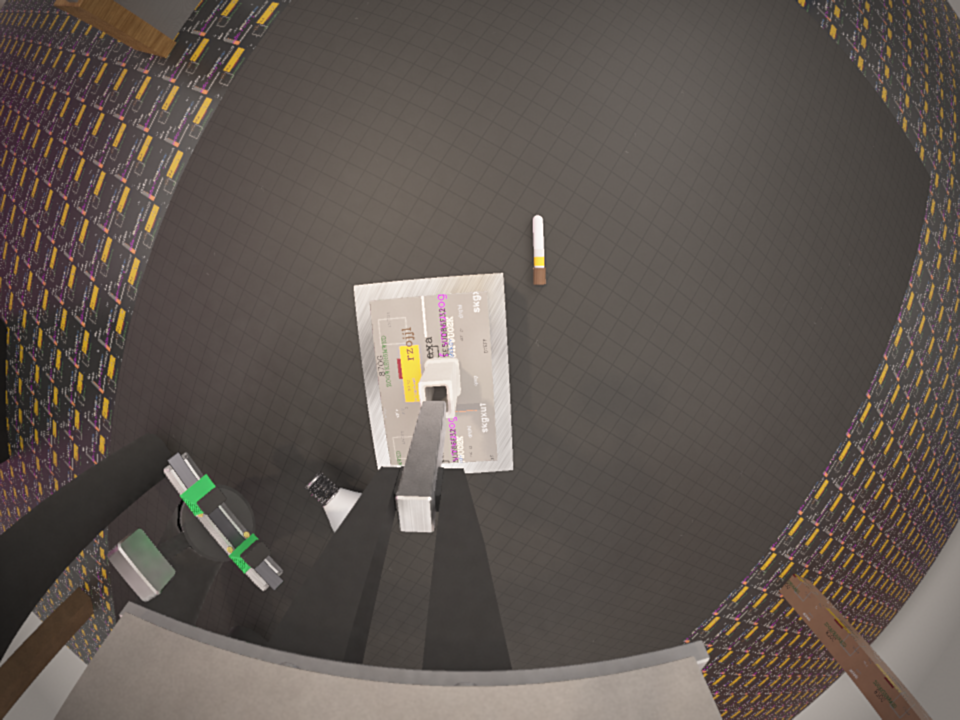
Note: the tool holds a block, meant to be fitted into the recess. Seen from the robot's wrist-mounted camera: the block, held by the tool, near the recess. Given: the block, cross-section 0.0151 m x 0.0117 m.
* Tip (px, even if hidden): [434, 414]
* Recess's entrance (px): [436, 400]
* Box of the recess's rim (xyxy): [423, 386, 448, 414]
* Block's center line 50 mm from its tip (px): [423, 468]
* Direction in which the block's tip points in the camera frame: [-0.02, -0.30, 0.96]
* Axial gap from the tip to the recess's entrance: 22.2 mm
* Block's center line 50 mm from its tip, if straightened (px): [422, 458]
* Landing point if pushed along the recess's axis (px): [438, 400]
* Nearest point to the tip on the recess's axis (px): [432, 414]

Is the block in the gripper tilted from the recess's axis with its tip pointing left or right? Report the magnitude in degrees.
Left, 2°

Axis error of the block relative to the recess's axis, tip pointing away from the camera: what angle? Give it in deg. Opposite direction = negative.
-5

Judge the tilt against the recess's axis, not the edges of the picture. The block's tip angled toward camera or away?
toward
